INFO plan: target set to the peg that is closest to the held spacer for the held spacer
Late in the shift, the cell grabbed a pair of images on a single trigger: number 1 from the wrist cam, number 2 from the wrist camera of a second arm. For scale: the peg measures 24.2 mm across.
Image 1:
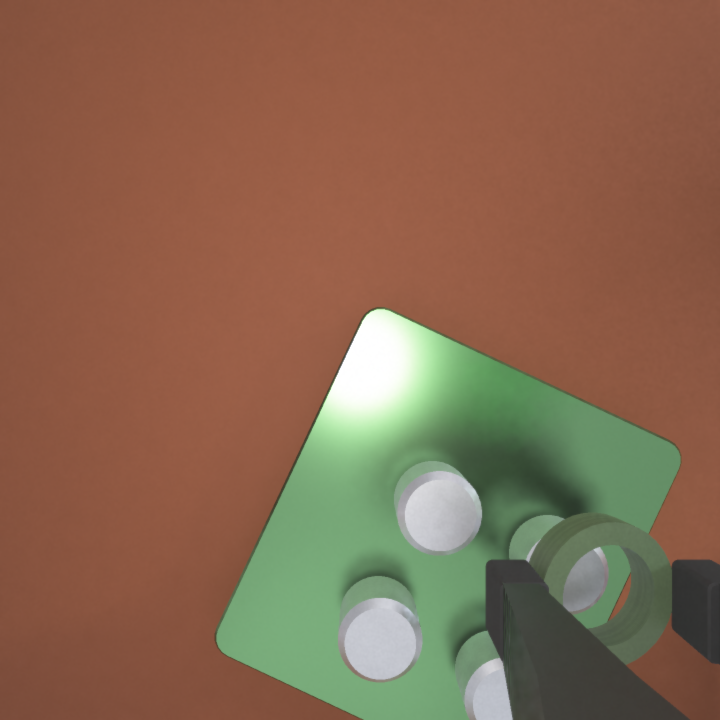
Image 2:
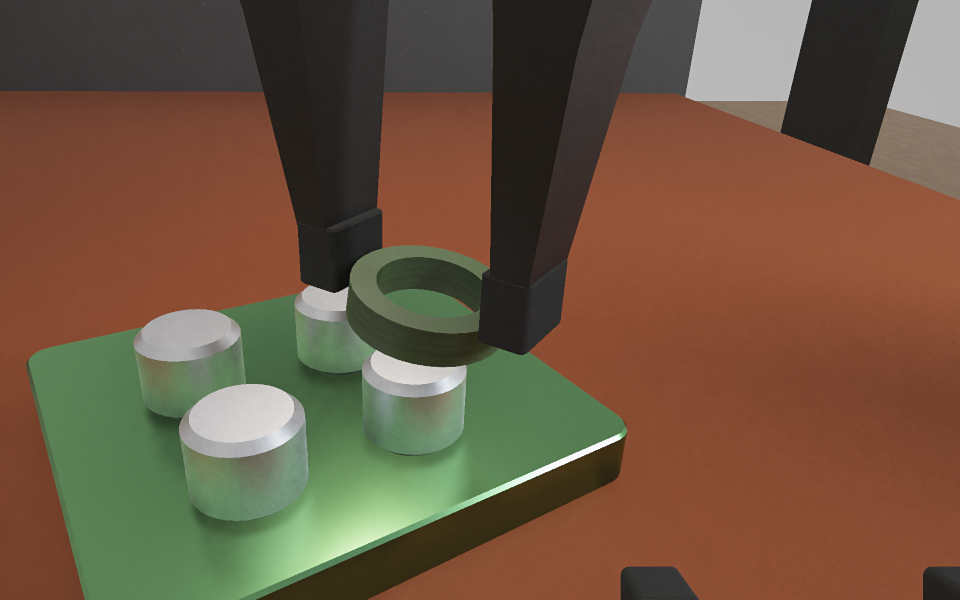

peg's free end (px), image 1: [568, 575]
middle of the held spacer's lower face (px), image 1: [588, 581]
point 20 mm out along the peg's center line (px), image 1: [600, 608]
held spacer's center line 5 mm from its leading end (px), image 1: [600, 589]
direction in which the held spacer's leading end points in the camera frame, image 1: [-0.17, 0.00, 0.99]
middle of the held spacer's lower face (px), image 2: [426, 318]
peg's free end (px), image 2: [414, 360]
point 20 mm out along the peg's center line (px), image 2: [416, 281]
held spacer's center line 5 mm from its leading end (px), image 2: [430, 300]
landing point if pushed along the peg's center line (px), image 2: [425, 357]
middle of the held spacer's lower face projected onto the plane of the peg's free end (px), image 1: [573, 566]
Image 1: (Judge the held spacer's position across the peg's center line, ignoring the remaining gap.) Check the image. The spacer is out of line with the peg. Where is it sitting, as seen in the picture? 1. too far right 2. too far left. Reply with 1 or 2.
1
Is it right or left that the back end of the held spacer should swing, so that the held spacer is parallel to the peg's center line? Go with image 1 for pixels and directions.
left
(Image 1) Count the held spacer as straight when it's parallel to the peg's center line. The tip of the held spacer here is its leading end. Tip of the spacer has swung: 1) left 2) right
1
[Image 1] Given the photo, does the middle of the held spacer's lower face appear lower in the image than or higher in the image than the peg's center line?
higher
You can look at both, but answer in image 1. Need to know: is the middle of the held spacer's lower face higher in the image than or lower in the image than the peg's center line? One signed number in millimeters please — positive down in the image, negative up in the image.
-2.7
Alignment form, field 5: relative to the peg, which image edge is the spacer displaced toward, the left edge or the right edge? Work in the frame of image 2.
Right edge
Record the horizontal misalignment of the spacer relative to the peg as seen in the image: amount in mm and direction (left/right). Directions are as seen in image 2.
2.5 mm right
